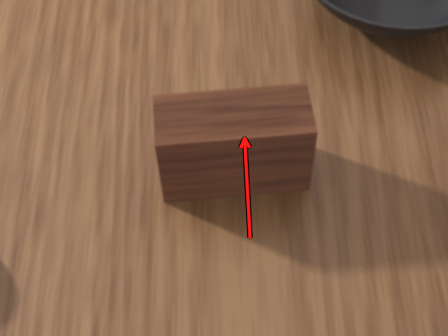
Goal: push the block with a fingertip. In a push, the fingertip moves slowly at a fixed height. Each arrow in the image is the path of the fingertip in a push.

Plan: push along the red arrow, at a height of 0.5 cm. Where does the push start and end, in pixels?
From (249, 237) to (244, 138)

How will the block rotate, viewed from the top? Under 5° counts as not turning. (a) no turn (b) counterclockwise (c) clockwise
b
